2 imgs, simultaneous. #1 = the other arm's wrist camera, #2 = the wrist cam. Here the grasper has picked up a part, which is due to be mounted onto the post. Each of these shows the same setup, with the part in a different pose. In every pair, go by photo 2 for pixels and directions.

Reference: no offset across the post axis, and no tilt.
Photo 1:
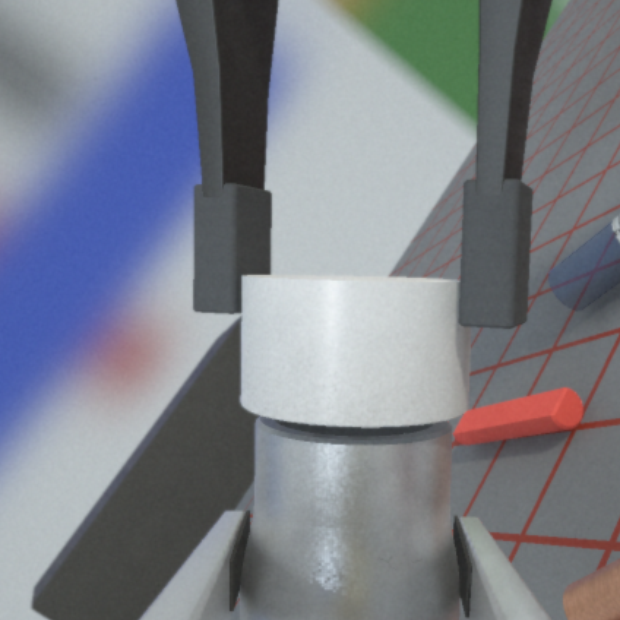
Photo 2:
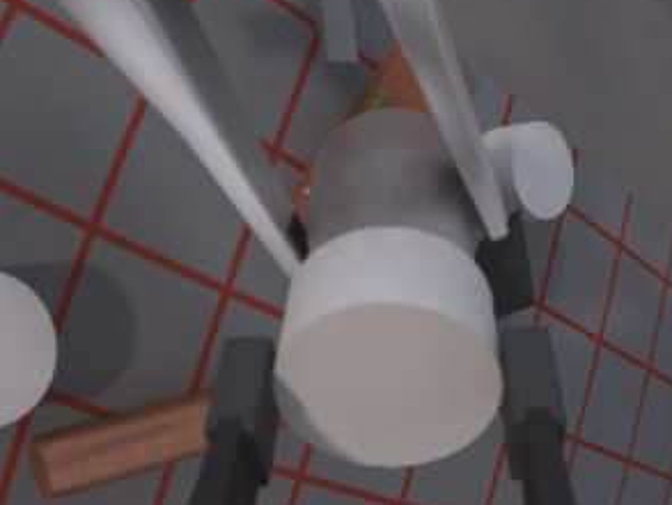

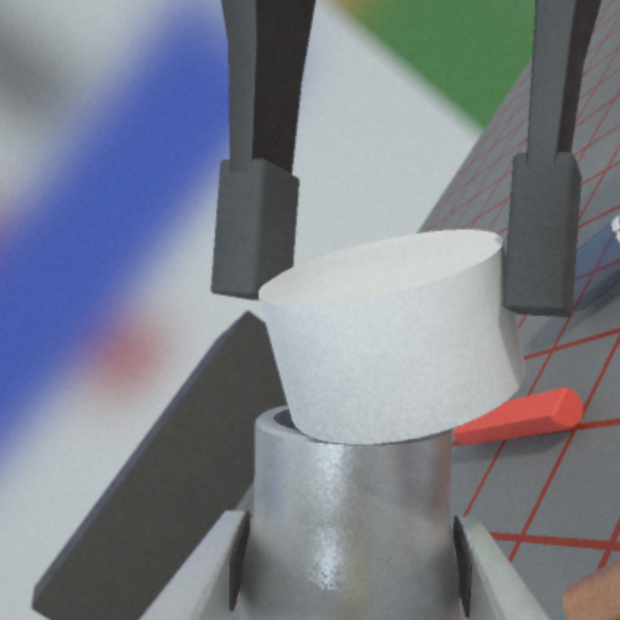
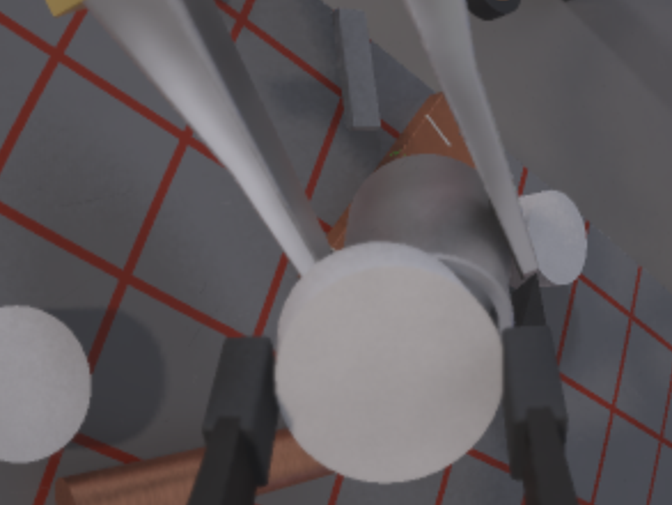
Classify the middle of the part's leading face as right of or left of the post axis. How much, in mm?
11 mm left
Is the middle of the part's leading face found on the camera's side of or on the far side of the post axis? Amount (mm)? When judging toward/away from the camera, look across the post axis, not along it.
2 mm to the camera's side
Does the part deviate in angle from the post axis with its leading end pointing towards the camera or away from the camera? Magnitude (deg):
17° away
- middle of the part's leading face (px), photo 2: (378, 341)
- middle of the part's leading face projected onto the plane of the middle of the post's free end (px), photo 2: (379, 324)
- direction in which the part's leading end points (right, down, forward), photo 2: [-0.13, -0.18, 0.97]

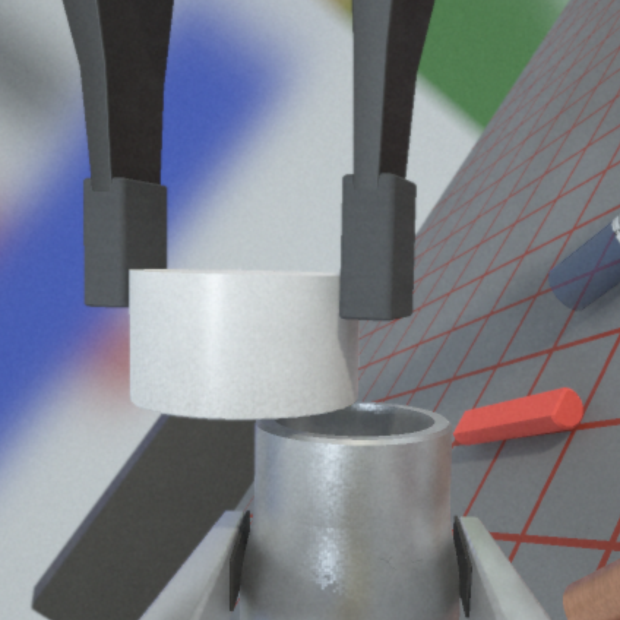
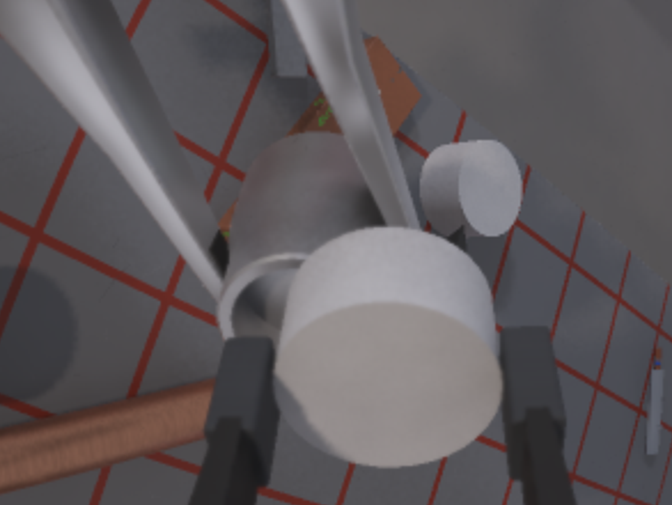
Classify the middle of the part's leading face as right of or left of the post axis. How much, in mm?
20 mm right
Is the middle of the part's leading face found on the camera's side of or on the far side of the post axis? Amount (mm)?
9 mm to the camera's side
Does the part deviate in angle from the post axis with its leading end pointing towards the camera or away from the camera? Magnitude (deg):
0°
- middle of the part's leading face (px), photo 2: (389, 312)
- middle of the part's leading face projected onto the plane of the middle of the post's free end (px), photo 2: (390, 302)
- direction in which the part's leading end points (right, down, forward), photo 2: [0.01, -0.56, 0.83]

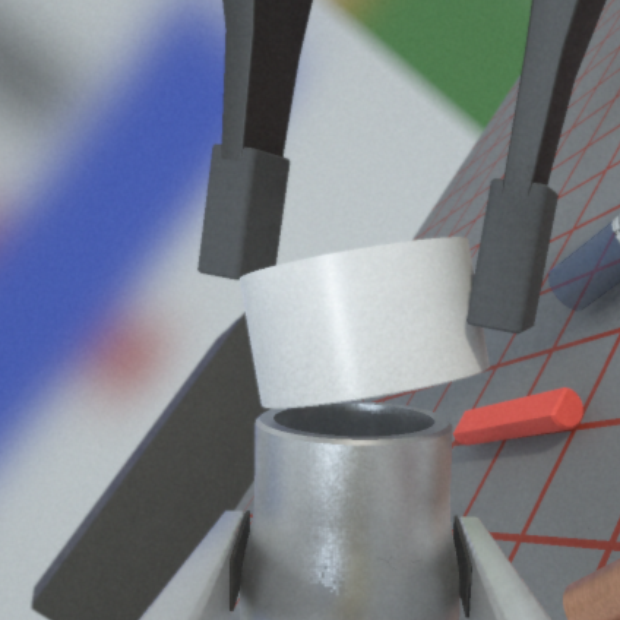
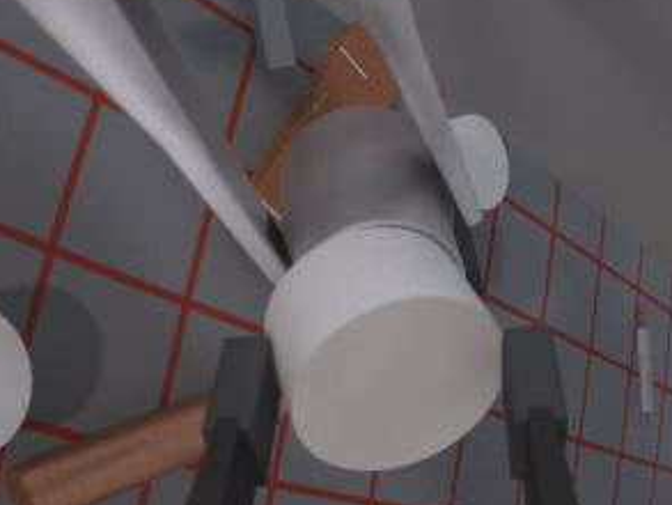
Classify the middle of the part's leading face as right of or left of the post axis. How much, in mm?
4 mm left
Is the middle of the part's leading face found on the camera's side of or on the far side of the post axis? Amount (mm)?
1 mm to the camera's side
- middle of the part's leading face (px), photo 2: (364, 315)
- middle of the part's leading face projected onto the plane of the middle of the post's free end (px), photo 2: (361, 296)
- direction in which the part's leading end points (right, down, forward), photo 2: [-0.33, -0.52, 0.79]

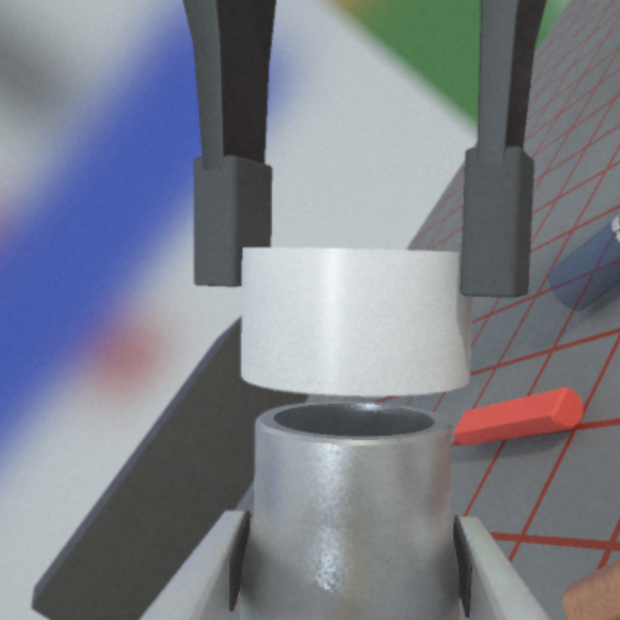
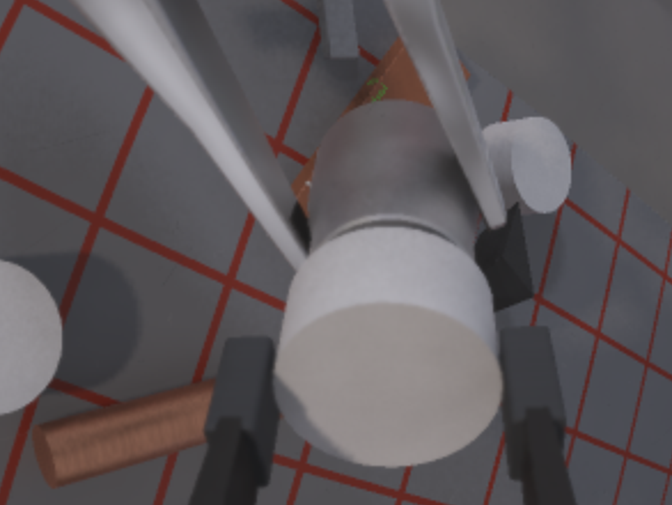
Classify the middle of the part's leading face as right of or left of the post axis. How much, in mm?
0 mm
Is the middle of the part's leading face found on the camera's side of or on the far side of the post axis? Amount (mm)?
0 mm
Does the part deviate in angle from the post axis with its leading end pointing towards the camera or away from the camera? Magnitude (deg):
0°
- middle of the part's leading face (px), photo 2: (390, 312)
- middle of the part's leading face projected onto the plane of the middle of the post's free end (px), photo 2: (390, 289)
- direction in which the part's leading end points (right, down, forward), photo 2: [0.01, -0.56, 0.83]

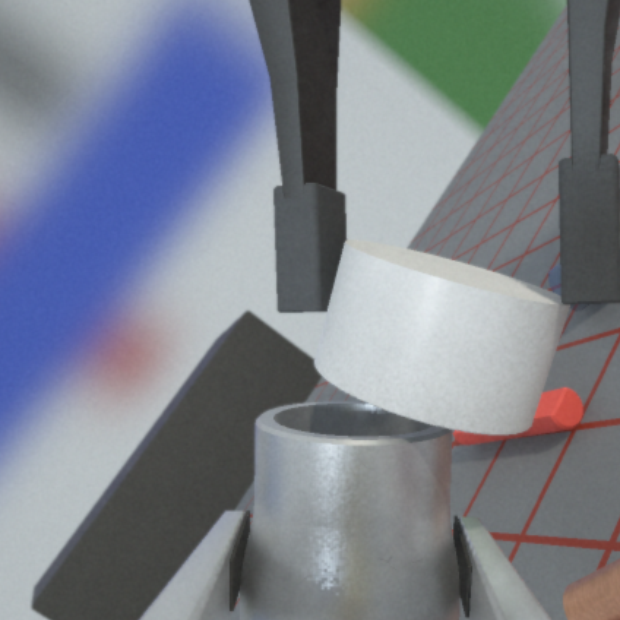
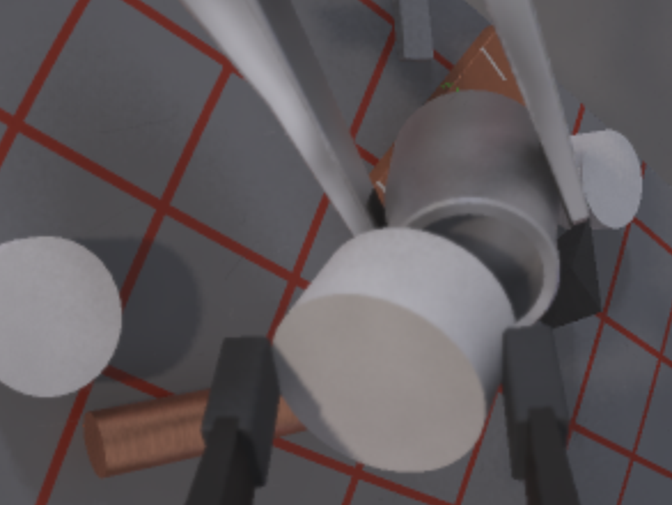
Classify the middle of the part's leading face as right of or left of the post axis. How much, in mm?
11 mm left
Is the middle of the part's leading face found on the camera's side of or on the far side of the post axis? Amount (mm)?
8 mm to the far side
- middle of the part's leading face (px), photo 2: (415, 317)
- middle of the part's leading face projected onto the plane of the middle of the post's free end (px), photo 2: (417, 302)
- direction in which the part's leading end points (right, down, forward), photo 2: [0.33, -0.49, 0.80]
